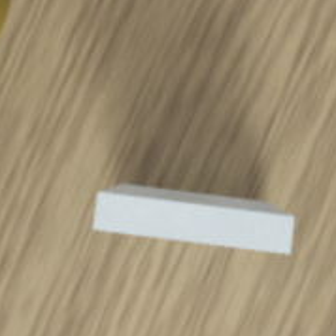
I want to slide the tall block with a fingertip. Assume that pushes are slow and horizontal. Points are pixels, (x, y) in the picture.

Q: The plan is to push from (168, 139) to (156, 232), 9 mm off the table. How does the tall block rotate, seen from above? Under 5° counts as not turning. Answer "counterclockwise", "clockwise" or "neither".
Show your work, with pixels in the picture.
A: In the picture, it goes mostly down.
The center of mass is at (193, 213). Projected to the push's height, it's at (193, 208).
The push's line passes left of the center of mass.
Pushing down, left of the center of mass, turns it counterclockwise.
Answer: counterclockwise
